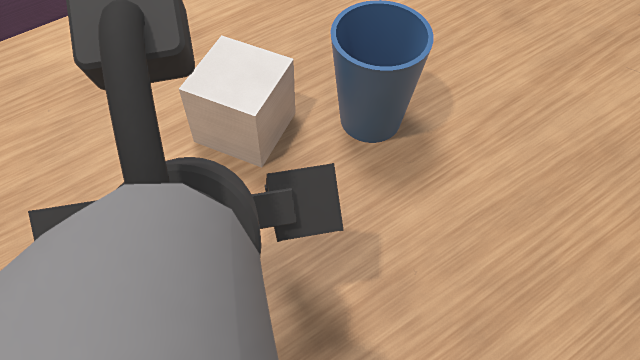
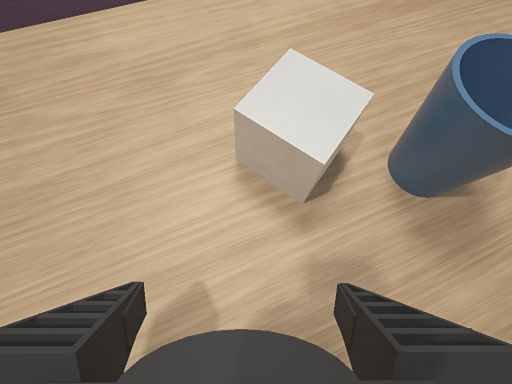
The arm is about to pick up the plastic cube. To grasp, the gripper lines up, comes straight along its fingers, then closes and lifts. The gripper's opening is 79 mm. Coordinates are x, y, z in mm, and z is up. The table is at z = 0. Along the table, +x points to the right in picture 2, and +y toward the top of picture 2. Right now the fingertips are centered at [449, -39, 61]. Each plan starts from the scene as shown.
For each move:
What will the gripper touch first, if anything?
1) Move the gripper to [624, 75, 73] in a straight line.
The cup
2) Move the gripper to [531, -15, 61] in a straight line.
Nothing
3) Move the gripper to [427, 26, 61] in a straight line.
Nothing
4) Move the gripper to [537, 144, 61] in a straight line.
The cup
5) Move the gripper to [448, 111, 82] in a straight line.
Nothing
